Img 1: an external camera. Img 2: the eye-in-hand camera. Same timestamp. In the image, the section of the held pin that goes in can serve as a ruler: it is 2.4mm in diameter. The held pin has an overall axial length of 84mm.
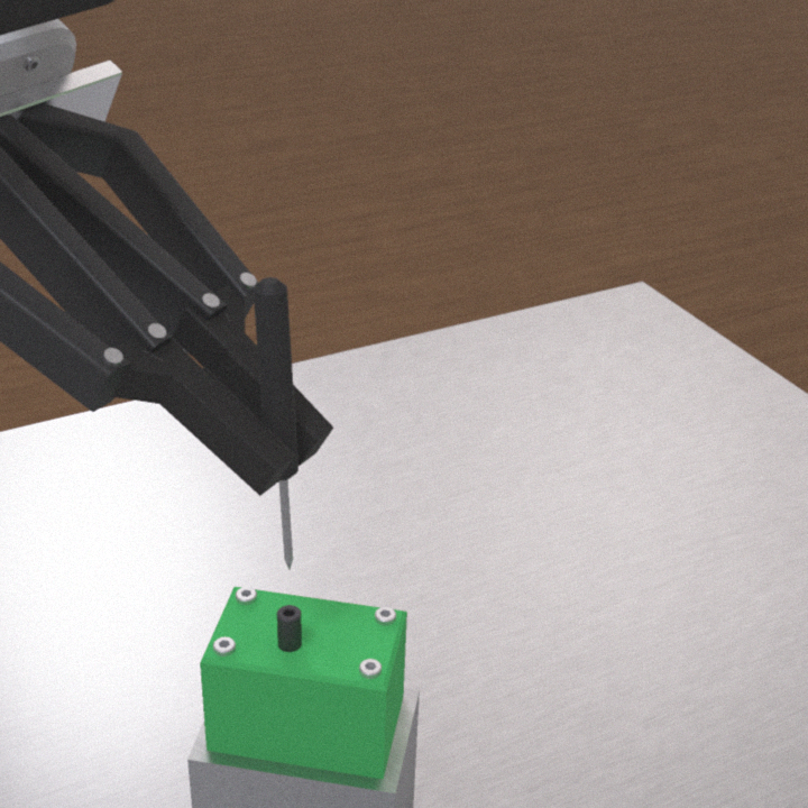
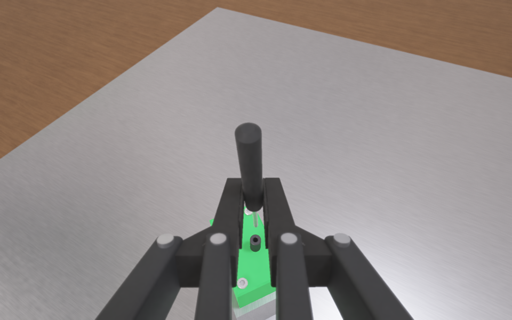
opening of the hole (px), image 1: (289, 612)
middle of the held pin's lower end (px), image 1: (289, 569)
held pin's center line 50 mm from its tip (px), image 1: (278, 405)
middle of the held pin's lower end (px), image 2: (256, 227)
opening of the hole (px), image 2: (255, 239)
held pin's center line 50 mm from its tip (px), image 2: (252, 183)
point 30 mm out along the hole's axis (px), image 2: (255, 217)
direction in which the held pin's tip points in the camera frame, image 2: [0.04, 0.55, 0.84]
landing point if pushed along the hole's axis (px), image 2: (255, 238)
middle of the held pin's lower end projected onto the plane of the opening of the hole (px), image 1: (290, 613)
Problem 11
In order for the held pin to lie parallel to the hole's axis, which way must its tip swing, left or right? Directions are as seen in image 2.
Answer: left
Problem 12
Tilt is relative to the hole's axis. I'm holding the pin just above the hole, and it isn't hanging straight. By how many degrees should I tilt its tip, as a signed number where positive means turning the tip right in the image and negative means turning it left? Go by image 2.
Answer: -2°
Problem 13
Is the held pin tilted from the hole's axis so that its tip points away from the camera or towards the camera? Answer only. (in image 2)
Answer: away
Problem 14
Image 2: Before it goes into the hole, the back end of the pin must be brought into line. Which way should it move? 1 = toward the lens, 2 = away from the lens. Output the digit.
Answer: 2
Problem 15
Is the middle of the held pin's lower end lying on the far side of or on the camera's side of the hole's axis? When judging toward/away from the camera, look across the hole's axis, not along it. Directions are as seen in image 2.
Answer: far side
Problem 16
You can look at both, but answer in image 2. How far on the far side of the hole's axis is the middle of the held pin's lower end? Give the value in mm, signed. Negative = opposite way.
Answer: 0.7
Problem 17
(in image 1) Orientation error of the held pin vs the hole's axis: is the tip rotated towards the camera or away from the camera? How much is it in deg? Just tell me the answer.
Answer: towards, 4°
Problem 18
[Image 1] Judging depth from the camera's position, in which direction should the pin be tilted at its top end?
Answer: Toward the camera's position
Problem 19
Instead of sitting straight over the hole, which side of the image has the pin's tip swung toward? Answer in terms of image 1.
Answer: Right
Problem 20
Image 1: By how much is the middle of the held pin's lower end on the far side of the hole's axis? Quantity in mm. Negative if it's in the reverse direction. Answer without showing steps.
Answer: -0.7
